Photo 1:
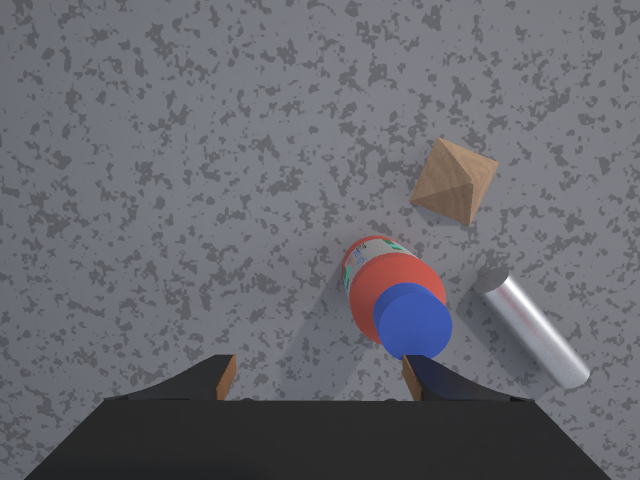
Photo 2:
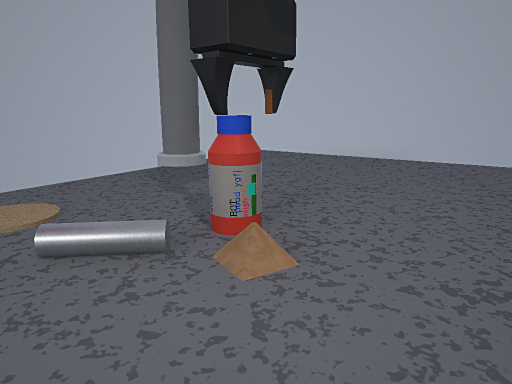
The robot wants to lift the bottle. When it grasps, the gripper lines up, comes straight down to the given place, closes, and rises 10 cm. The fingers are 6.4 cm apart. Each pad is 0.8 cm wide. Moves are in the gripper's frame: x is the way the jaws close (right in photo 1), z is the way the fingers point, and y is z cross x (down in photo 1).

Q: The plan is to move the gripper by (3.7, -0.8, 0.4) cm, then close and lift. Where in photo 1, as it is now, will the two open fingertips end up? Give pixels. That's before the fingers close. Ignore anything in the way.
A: (331, 338) and (494, 339)

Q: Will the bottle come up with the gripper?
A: Yes

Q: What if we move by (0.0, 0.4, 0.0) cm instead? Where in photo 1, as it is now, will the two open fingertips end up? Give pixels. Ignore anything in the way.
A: (236, 373) and (401, 374)

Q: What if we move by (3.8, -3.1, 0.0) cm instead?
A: (335, 286) and (508, 287)

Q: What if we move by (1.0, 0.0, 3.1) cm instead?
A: (273, 329) and (407, 329)

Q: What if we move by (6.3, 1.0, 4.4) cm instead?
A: (378, 336) and (501, 336)

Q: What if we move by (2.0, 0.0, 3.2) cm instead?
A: (293, 328) and (427, 329)

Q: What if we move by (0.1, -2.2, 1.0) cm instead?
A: (243, 299) and (401, 300)

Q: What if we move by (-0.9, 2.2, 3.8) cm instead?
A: (238, 364) and (364, 365)

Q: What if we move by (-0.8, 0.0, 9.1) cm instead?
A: (257, 290) and (355, 291)
